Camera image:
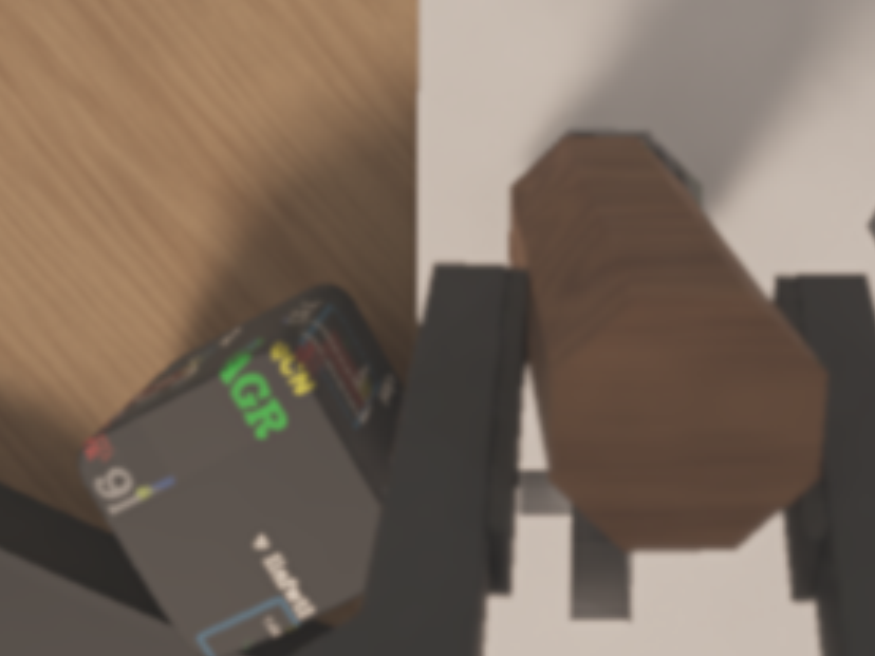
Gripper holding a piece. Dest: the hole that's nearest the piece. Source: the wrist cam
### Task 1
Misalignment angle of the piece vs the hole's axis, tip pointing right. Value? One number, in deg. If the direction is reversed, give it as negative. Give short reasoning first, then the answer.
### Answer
Tip at x=597, y=223
50 mm back along its center line: x=652, y=347
If it were straight, that would be at x=600, y=307
The difference has a component of 51.6 px right
At about 10.78 px/mm, that's 51.6 / 10.78 = 4.8 mm
Its back end leans asin(4.8 / 50) = 6° that way, so its tip points left
So: -6
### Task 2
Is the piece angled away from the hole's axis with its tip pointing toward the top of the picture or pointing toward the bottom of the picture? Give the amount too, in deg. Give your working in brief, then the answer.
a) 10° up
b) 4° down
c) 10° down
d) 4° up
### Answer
Tip at x=597, y=223
50 mm back along its center line: x=652, y=347
If it were straight, that would be at x=600, y=307
The difference has a component of 40.6 px toward the bottom of the picture
At about 10.44 px/mm, that's 40.6 / 10.44 = 3.9 mm
Its back end leans asin(3.9 / 50) = 4° that way, so its tip points toward the top of the picture
So: d
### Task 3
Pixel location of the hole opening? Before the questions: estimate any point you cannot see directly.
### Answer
x=607, y=223
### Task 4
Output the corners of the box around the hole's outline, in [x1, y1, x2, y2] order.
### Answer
[517, 134, 696, 310]
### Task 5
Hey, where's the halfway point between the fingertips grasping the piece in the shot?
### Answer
x=649, y=306
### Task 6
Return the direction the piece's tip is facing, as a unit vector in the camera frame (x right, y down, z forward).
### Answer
[-0.11, -0.12, 0.99]
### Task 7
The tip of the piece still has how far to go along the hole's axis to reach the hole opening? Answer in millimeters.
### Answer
Unclear from nearly end-on: roughly 0 to 18 mm. A look from the side would settle it.
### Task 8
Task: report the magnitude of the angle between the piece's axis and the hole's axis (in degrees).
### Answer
7
